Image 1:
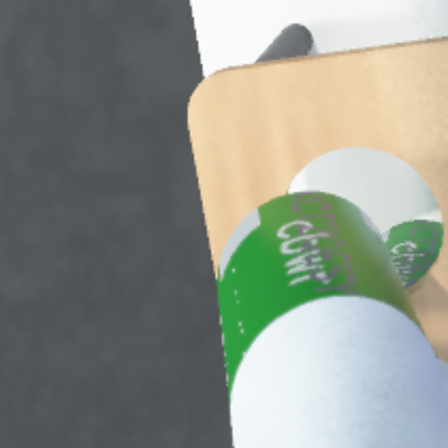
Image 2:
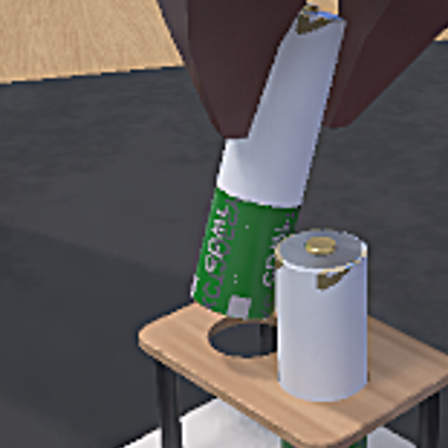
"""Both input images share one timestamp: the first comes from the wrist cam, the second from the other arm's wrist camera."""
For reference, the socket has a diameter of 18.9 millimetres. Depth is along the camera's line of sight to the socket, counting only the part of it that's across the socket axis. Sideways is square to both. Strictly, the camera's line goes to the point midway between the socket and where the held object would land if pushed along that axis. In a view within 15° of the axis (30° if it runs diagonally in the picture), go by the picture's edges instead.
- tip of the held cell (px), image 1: [303, 273]
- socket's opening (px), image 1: [360, 228]
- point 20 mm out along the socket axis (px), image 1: [330, 311]
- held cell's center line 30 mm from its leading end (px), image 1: [346, 432]
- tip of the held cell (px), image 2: [232, 303]
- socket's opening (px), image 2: [249, 334]
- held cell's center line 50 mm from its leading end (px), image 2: [286, 79]
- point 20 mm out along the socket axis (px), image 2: [246, 252]
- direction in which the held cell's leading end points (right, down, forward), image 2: [-0.23, 0.96, 0.14]
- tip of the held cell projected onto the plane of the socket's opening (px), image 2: [234, 343]
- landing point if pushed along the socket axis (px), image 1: [320, 236]

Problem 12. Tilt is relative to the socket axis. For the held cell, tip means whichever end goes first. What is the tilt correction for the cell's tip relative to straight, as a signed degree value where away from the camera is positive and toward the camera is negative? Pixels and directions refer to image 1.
-7°

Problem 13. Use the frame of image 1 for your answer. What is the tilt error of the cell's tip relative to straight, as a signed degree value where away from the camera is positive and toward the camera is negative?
+7°

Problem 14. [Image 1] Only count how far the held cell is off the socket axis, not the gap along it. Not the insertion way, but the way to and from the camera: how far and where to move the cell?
2.8 mm closer to the camera

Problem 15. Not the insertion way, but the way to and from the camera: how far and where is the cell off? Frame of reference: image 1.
2.8 mm too far from the camera

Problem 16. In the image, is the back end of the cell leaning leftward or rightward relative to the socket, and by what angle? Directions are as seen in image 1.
Rightward, 17°

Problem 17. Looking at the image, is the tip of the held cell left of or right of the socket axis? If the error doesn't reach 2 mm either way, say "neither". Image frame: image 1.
left

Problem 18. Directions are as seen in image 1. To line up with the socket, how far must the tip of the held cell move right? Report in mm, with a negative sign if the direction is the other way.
4.0

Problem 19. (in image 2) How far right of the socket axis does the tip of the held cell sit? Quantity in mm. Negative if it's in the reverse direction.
-3.5

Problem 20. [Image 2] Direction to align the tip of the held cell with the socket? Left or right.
right

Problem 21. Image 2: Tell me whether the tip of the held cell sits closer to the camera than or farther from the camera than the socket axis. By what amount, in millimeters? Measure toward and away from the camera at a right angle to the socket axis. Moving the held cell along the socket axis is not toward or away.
closer, 3.4 mm
